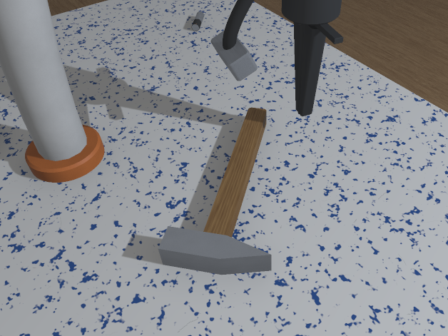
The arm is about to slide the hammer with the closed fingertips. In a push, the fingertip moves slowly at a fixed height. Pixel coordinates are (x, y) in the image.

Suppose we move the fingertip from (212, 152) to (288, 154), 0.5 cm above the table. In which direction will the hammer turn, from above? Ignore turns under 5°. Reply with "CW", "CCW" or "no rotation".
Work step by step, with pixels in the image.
In the image, it goes mostly right.
The center of mass is at (211, 240). Projected to the push's height, it's at (212, 246).
The push's line passes above the center of mass.
Pushing right, above the center of mass, turns it clockwise.
Answer: CW
